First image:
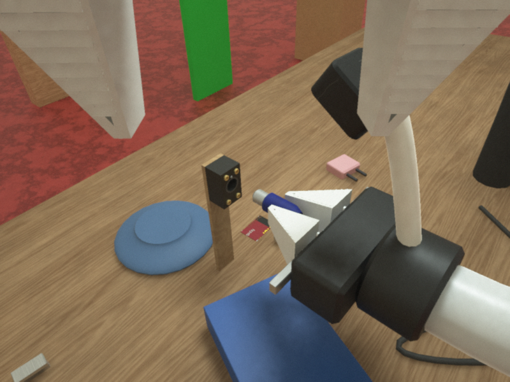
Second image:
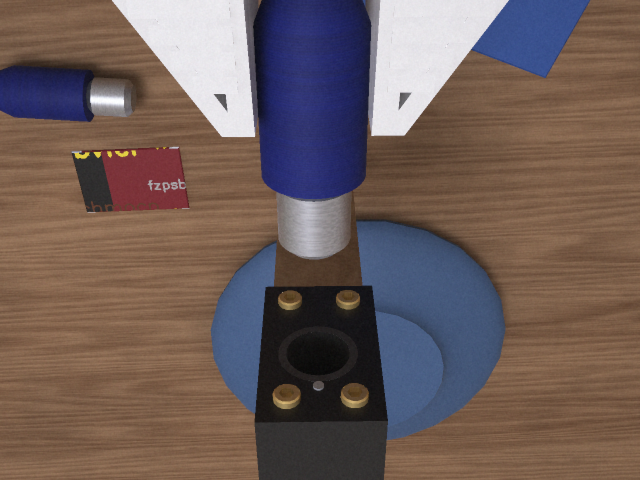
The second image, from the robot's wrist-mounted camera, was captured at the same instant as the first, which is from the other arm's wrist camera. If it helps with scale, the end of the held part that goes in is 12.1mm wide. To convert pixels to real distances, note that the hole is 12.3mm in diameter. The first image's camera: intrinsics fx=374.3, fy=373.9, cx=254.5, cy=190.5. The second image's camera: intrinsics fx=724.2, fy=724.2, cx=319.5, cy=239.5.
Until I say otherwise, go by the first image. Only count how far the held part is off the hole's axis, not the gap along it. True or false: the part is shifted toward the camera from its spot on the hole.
True
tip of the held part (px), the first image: (255, 194)
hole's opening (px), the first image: (232, 184)
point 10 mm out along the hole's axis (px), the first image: (240, 189)
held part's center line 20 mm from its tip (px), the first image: (274, 205)
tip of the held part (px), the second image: (314, 244)
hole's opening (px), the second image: (318, 352)
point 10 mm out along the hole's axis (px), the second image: (317, 312)
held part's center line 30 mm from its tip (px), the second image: (312, 75)
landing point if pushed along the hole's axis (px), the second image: (315, 363)
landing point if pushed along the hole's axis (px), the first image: (232, 181)
